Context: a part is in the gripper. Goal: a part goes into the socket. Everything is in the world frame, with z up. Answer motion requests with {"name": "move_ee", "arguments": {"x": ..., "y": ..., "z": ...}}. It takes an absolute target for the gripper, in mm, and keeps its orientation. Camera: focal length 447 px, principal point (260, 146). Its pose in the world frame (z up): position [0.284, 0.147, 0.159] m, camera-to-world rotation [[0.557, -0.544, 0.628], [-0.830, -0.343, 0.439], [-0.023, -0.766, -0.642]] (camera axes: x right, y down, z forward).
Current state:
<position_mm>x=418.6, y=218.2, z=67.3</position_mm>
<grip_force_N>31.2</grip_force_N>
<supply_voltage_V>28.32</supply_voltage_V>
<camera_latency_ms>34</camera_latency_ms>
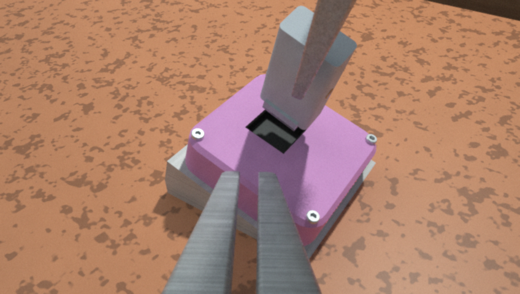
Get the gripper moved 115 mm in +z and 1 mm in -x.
{"name": "move_ee", "arguments": {"x": 417.6, "y": 218.2, "z": 182.3}}

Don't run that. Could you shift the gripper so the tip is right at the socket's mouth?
{"name": "move_ee", "arguments": {"x": 413.3, "y": 220.8, "z": 59.6}}

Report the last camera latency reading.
34 ms
